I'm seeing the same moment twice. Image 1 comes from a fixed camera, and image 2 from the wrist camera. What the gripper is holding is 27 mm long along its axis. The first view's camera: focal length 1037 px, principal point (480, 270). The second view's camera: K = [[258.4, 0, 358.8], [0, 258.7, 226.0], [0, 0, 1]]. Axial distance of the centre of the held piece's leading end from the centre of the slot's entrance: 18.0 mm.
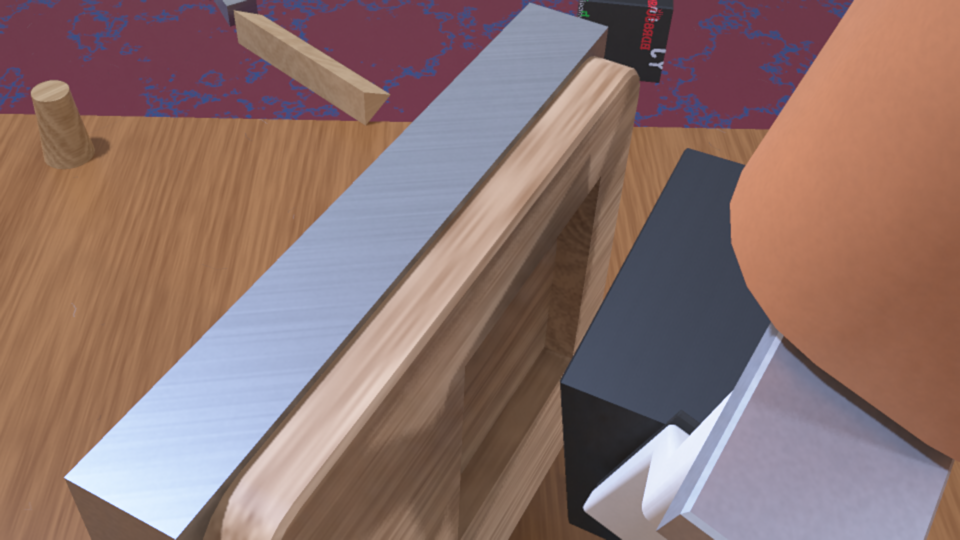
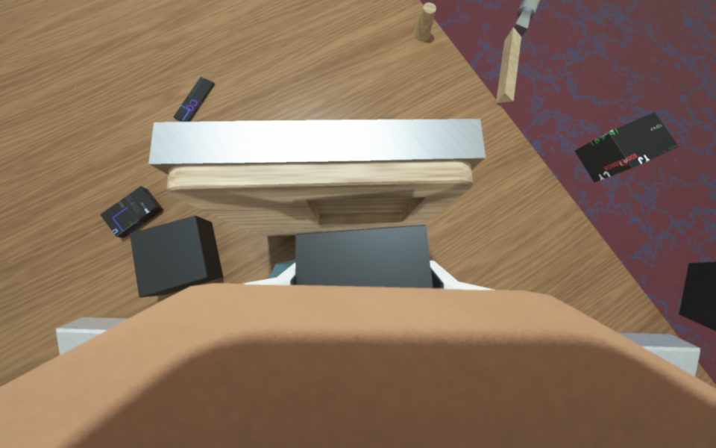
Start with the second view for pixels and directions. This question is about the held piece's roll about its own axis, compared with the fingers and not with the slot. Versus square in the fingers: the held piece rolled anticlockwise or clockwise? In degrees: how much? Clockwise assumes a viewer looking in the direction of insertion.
Anticlockwise, 6.7 degrees

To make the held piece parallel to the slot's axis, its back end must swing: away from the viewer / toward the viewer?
Away

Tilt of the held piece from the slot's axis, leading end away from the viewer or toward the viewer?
Away

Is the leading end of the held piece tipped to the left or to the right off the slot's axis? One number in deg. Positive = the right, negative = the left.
-0.1

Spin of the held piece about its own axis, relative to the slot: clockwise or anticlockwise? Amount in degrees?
Anticlockwise, 10.5 degrees

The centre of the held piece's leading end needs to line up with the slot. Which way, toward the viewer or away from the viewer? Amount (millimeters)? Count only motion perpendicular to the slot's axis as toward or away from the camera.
Away, 16.3 mm

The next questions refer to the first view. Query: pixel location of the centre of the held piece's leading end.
(623, 342)

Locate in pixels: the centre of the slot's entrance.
(528, 361)

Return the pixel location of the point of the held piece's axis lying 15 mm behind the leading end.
(702, 371)

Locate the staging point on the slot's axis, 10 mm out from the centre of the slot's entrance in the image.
(574, 381)

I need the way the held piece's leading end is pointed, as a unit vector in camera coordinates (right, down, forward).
[-0.88, -0.32, 0.34]

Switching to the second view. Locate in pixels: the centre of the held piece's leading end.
(366, 240)

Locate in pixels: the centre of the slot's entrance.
(363, 213)

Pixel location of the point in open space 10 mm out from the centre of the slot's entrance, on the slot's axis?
(364, 230)

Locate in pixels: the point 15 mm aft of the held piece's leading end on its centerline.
(368, 271)

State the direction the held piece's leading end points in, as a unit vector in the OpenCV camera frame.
[-0.04, -0.97, 0.24]

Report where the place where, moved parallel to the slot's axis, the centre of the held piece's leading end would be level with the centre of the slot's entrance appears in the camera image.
(364, 205)

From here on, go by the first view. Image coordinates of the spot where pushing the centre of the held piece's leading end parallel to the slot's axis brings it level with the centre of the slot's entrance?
(534, 305)
